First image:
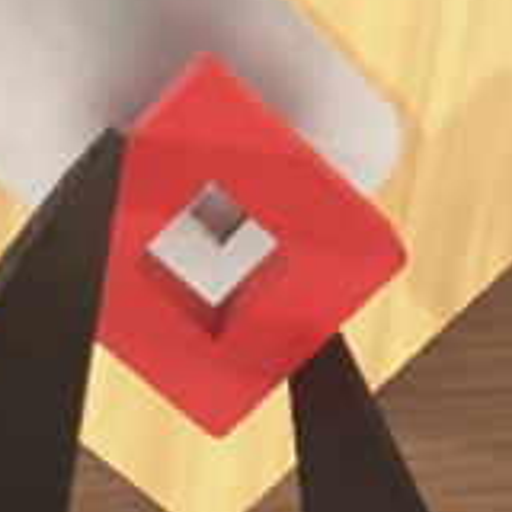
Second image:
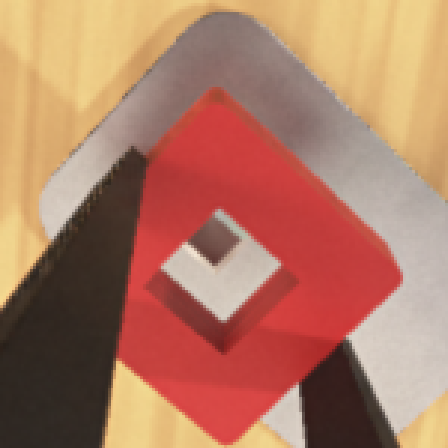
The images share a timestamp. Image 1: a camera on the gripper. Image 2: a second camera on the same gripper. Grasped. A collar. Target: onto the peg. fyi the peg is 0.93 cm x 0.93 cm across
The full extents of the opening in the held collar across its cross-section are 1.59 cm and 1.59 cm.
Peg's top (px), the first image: (218, 210)
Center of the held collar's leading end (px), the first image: (211, 233)
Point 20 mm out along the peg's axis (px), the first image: (222, 254)
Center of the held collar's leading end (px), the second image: (221, 254)
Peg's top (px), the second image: (213, 240)
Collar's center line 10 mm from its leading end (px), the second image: (221, 276)
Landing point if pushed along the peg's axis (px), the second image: (221, 236)
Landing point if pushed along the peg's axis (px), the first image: (210, 215)

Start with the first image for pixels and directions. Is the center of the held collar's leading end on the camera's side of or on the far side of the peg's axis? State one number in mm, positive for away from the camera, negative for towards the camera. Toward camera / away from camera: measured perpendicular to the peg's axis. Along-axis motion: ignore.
0.6

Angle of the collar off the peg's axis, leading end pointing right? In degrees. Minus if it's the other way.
0
